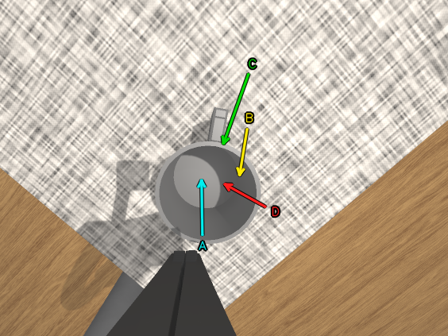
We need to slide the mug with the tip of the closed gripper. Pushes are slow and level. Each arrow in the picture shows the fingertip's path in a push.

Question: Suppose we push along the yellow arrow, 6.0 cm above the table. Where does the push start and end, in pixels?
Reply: From (247, 129) to (239, 174)

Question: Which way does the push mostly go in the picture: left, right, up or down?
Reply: down

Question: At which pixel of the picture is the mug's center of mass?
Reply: (207, 177)

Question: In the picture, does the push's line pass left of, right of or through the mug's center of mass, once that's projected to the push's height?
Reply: Right of it

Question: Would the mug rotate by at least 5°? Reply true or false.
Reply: true
